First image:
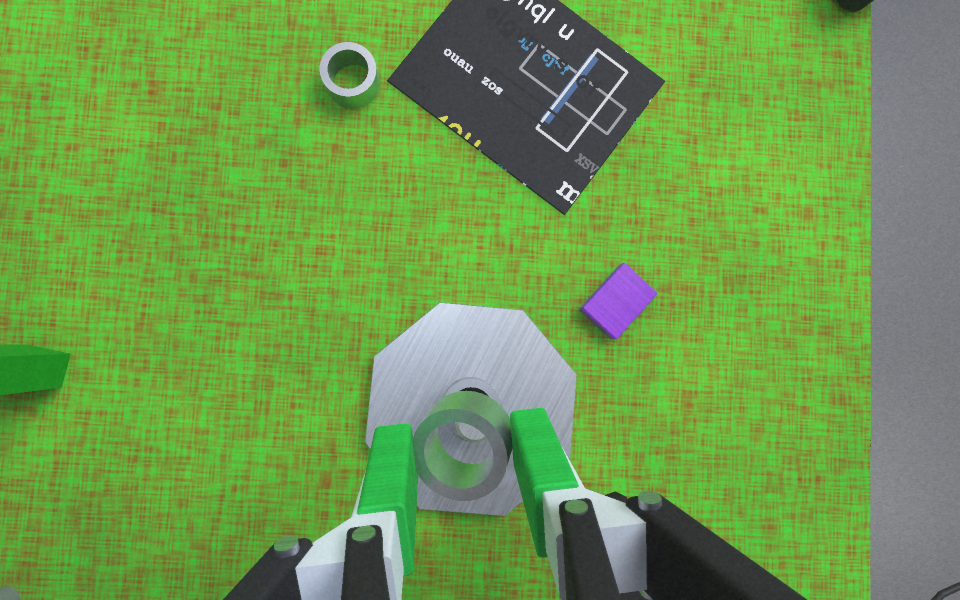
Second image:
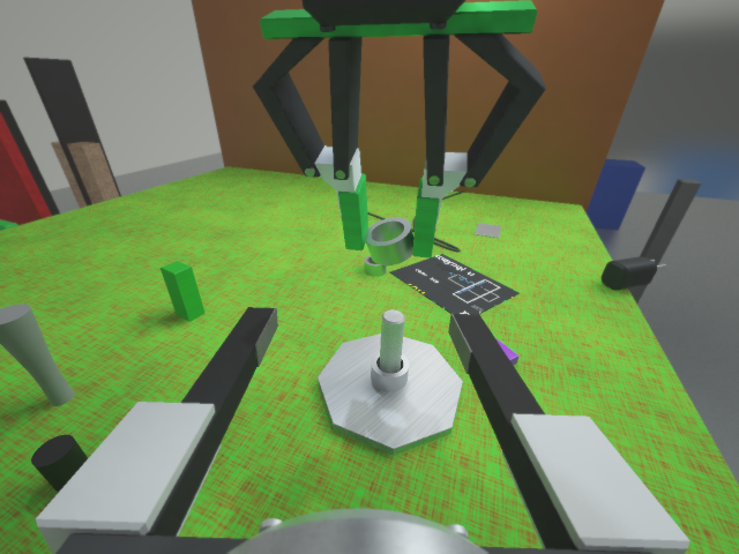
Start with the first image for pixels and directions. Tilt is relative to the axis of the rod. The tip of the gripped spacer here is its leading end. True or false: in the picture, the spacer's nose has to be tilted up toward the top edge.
False

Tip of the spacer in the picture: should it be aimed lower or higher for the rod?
lower

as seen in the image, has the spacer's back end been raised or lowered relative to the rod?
it's been lowered.

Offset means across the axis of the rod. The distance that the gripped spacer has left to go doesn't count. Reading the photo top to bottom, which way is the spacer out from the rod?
Toward the top

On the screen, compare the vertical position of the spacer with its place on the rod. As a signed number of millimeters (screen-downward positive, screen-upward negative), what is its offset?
-4 mm

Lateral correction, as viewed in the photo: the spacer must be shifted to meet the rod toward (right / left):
Right

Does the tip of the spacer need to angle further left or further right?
Further left

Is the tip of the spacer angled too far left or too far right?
Too far right

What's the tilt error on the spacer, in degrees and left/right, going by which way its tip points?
14° right
